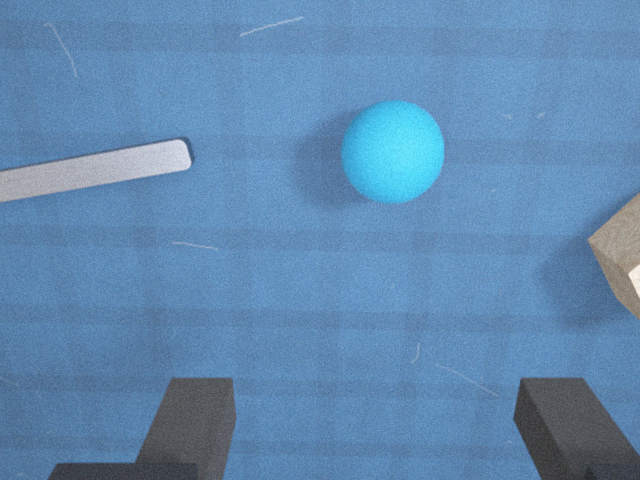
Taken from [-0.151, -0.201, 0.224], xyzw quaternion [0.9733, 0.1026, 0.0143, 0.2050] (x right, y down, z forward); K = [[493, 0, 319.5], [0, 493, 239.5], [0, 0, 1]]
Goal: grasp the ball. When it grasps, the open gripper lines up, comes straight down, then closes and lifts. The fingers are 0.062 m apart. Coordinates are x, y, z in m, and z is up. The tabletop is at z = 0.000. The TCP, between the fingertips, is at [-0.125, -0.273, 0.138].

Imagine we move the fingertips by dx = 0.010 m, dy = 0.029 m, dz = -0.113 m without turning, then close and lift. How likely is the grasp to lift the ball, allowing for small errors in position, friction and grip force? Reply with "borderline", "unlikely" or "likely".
likely

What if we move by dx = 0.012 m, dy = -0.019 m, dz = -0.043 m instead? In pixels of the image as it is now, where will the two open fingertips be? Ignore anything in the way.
[286, 353] and [481, 353]

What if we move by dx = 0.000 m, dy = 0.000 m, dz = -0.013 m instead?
[244, 359] and [496, 359]

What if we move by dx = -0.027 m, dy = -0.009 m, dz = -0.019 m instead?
[142, 355] and [380, 355]
